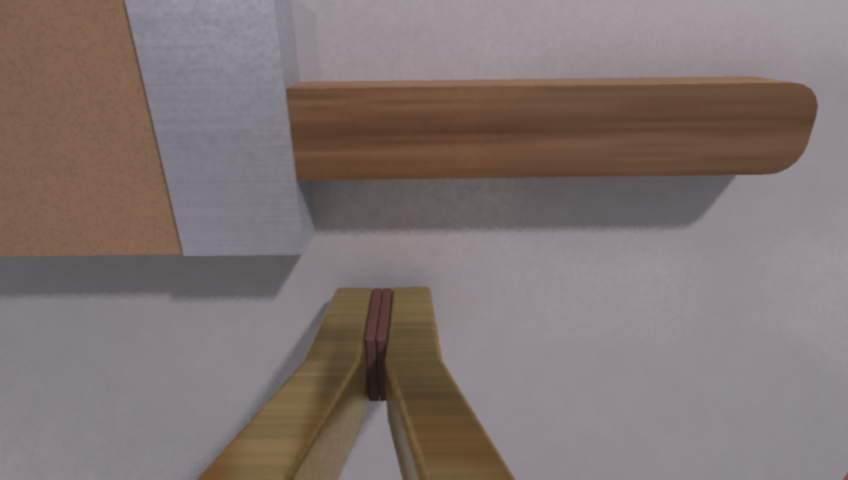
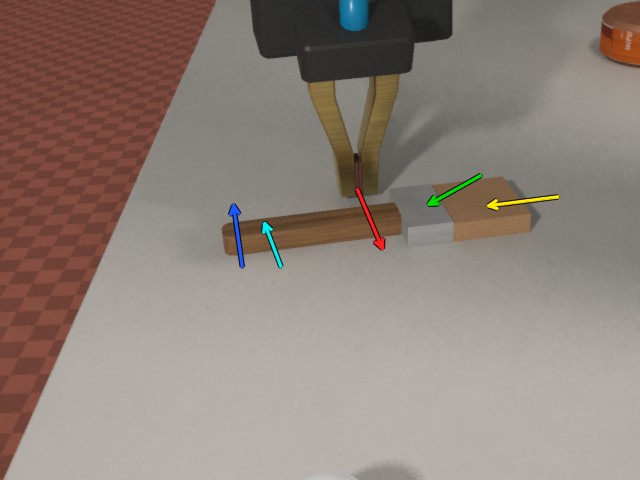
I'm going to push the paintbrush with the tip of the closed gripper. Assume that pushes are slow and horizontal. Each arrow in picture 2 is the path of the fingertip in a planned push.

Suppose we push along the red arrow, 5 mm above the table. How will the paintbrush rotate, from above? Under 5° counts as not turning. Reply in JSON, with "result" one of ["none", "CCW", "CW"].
{"result": "CCW"}
